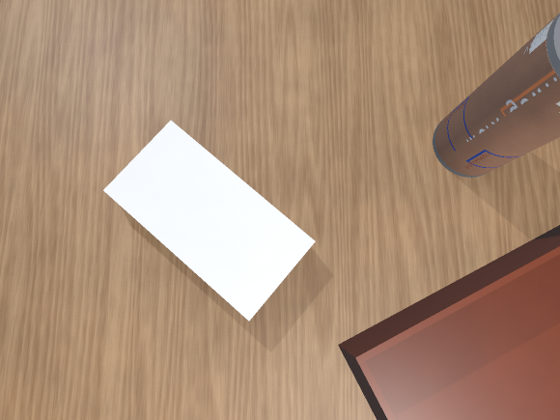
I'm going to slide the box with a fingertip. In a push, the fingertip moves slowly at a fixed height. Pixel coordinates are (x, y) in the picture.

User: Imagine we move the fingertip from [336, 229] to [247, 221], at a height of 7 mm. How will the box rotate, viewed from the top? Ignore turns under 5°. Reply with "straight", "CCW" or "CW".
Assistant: CW
